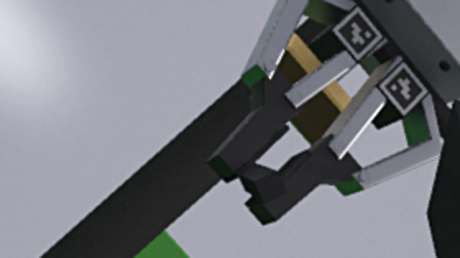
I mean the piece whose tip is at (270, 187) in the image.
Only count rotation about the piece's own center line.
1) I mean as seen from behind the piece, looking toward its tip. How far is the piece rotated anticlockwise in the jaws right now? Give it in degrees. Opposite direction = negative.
16
